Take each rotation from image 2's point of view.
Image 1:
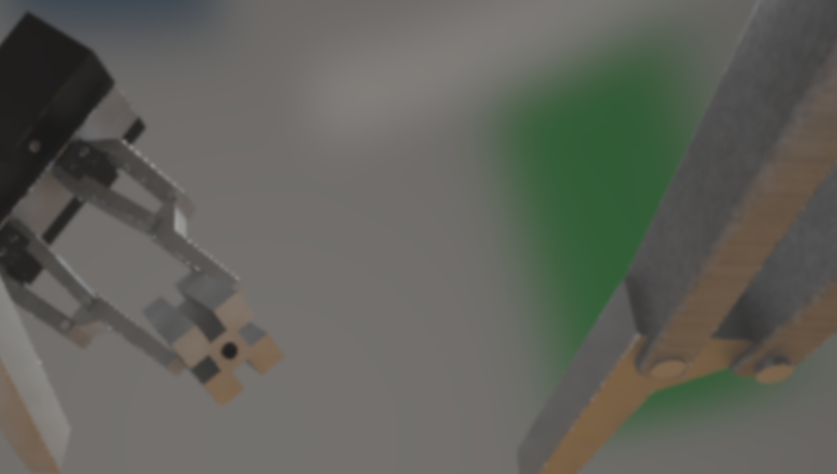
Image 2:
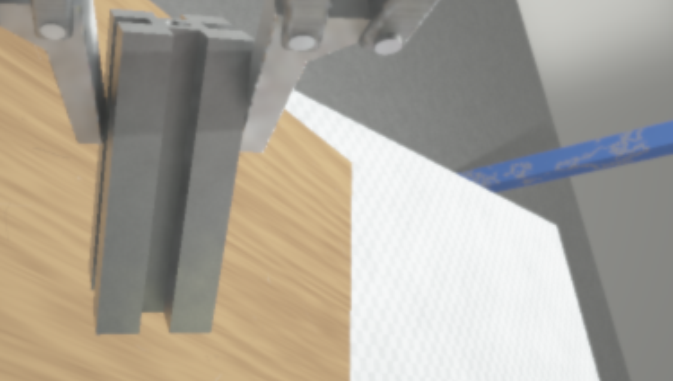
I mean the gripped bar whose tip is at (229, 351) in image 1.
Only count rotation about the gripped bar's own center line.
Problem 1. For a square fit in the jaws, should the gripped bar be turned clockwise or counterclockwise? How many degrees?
Clockwise, 11.5 deg
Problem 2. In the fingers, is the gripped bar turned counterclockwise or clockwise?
Counterclockwise
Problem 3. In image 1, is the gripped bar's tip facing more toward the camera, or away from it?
Toward
